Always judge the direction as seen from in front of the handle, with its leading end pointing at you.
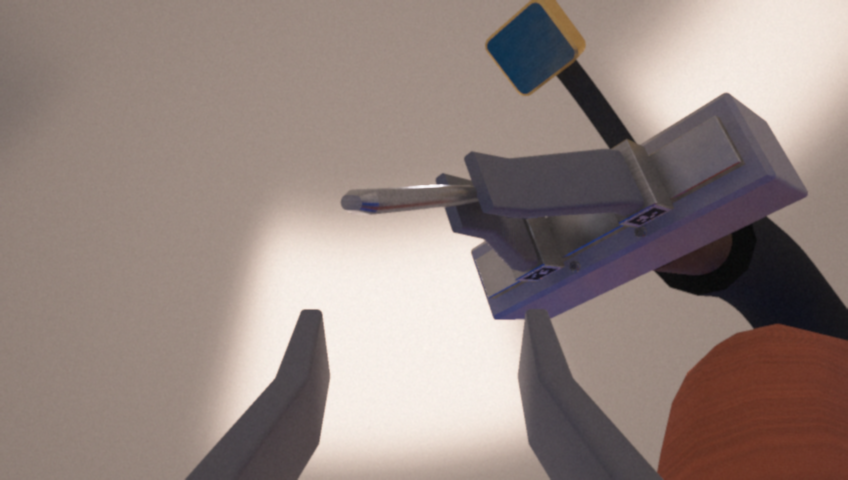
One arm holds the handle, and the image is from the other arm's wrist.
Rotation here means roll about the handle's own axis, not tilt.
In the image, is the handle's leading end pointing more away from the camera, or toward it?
toward
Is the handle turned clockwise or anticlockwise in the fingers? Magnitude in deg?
clockwise, 30.8 degrees
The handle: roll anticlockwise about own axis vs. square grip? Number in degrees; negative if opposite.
-30.8
